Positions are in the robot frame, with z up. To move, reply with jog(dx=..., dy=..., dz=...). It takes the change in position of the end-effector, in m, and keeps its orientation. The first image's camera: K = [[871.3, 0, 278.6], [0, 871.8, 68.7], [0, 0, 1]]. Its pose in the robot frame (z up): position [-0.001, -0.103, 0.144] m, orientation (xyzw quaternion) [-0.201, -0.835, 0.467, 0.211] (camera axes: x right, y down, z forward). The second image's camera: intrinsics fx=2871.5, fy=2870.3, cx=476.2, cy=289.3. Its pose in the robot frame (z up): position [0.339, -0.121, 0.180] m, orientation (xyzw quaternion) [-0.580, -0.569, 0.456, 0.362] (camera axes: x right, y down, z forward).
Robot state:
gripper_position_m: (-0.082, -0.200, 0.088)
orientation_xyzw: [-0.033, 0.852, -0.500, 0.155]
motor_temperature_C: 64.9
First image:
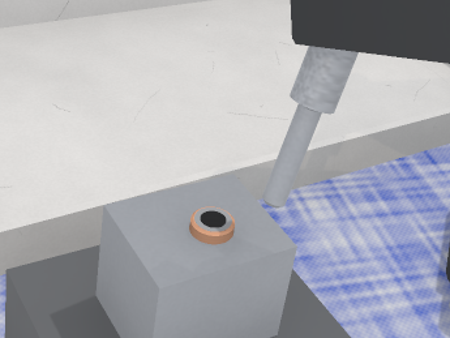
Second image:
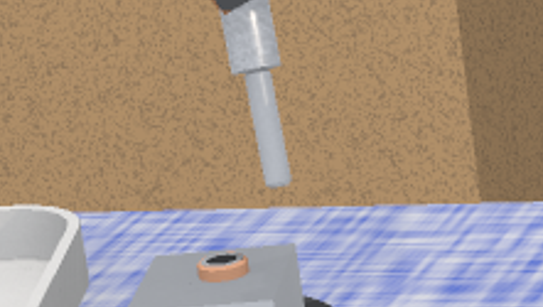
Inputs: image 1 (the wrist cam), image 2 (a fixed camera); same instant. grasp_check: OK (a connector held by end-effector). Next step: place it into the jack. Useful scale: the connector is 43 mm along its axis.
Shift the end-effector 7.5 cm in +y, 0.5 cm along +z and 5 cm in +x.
jog(dx=0.050, dy=0.075, dz=0.005)

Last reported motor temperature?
64.9 C
